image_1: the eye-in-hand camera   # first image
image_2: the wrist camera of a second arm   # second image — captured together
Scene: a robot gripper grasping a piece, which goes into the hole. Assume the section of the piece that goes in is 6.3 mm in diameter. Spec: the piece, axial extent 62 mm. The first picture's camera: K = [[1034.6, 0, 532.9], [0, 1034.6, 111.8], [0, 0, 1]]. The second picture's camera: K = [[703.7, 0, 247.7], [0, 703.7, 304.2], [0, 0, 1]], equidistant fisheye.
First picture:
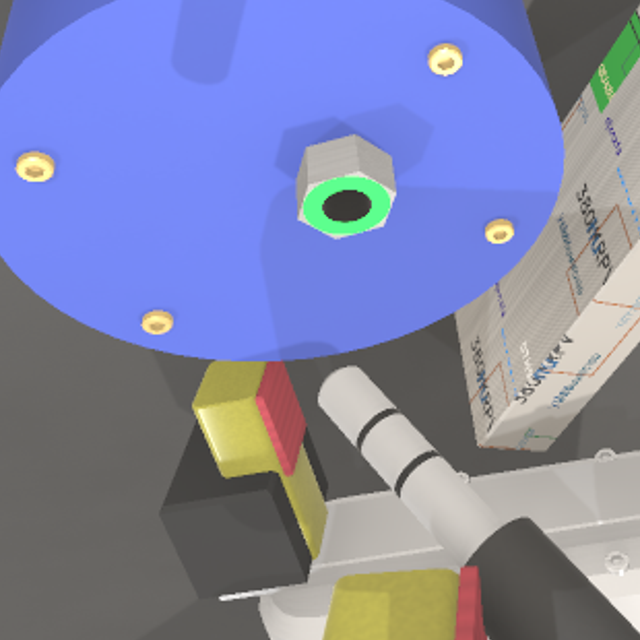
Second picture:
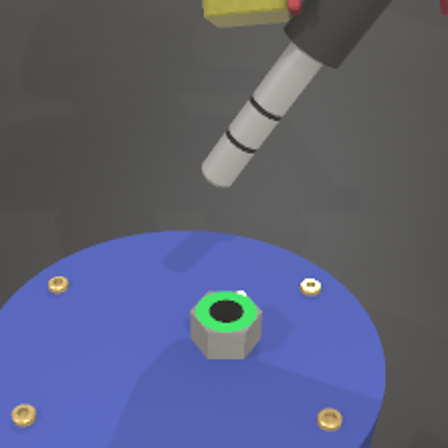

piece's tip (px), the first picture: (336, 382)
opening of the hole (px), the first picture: (347, 206)
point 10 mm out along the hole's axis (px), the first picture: (352, 260)
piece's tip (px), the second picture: (213, 178)
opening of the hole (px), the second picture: (226, 311)
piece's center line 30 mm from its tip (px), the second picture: (311, 47)
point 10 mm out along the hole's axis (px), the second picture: (227, 272)
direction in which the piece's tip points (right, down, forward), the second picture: [-0.55, 0.63, 0.55]
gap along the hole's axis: 29.6 mm
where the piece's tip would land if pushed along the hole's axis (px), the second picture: (212, 304)
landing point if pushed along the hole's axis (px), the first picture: (323, 202)
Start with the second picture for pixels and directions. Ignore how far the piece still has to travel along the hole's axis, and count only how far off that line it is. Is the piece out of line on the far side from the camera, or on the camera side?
On the far side from the camera, 2.1 mm.
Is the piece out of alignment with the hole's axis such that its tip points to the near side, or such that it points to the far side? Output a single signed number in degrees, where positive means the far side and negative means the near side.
1
